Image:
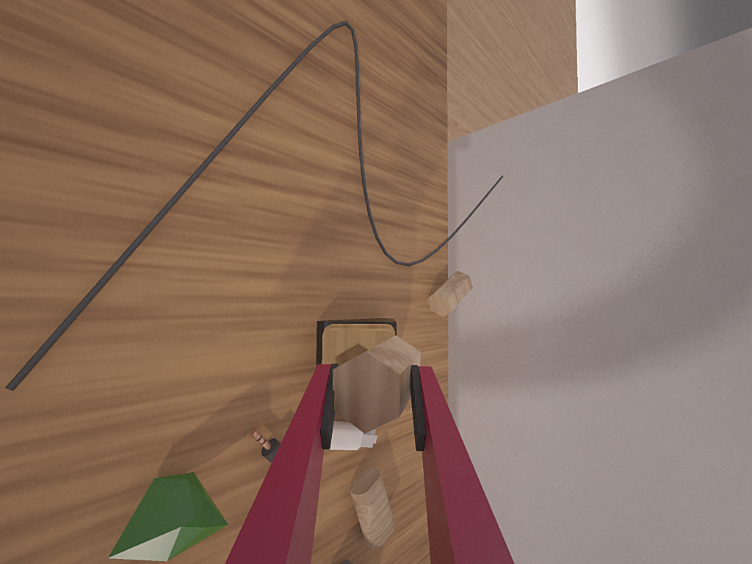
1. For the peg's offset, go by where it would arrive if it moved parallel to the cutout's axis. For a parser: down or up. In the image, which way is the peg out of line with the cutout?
up

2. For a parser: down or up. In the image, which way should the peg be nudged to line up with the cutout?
down

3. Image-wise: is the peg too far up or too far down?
Too far up

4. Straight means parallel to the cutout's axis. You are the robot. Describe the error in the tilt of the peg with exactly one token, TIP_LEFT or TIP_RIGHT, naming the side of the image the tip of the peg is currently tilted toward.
TIP_RIGHT

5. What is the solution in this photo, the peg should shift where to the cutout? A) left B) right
A

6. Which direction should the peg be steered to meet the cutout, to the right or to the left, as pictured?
It should be steered to the left.

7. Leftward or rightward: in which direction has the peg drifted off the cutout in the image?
Rightward
